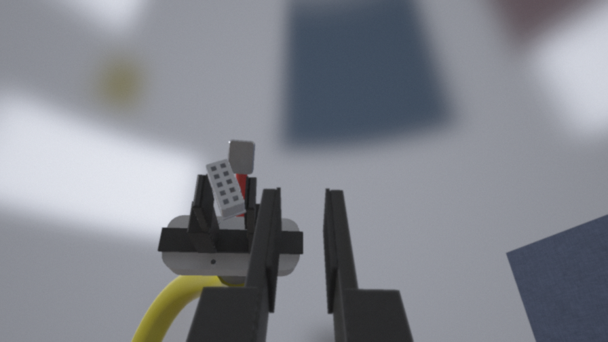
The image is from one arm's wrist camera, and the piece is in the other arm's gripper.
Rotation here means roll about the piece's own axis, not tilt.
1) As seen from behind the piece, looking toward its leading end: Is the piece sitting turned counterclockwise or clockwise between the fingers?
clockwise

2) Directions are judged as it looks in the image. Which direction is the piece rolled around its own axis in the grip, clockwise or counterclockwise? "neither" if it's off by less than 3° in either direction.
counterclockwise

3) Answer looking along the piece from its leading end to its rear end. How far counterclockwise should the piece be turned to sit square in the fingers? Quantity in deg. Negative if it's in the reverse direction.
-24
